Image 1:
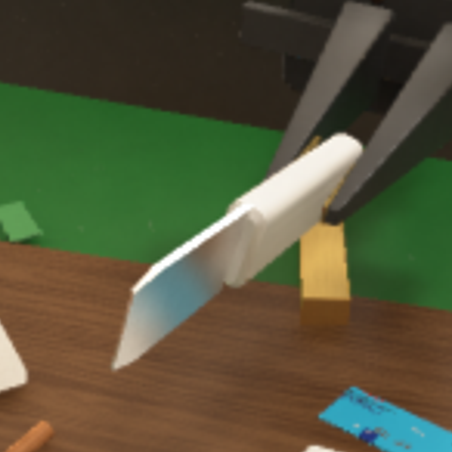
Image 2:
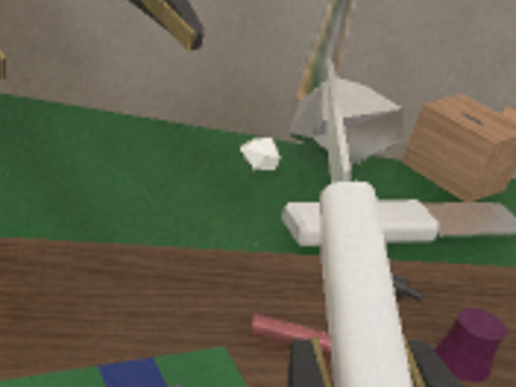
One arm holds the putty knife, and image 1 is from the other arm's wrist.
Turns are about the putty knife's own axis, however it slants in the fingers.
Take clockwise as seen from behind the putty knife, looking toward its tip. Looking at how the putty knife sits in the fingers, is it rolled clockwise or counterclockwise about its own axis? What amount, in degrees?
9° counterclockwise
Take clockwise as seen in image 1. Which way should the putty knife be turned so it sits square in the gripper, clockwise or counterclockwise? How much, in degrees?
9° counterclockwise
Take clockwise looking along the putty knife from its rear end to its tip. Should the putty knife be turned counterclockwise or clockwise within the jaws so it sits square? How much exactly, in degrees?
9° clockwise
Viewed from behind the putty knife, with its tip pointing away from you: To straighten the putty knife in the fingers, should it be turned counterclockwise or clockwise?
Clockwise
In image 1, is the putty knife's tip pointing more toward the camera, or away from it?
Toward
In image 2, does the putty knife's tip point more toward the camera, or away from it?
Away
